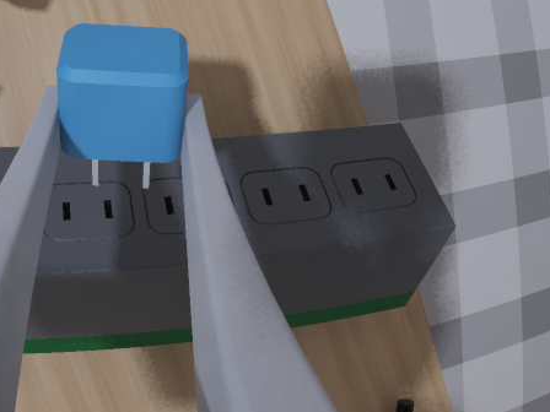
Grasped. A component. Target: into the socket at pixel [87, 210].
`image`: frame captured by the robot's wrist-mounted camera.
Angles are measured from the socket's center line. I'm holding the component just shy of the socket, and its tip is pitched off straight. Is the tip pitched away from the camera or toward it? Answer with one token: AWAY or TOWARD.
TOWARD
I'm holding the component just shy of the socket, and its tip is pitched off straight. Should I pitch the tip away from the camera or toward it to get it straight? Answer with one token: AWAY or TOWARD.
AWAY
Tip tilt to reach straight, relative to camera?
3° away from the camera.
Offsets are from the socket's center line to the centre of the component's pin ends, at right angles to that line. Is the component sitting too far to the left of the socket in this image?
No
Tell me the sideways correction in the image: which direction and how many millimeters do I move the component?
Left, 9.5 mm
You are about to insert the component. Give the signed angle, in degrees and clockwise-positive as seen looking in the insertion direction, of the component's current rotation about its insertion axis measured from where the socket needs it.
+8°
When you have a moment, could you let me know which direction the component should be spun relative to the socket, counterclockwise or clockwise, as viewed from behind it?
Counterclockwise
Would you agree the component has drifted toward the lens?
Yes
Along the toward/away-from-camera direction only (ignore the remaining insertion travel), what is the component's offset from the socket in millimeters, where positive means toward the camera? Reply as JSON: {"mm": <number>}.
{"mm": 13.0}
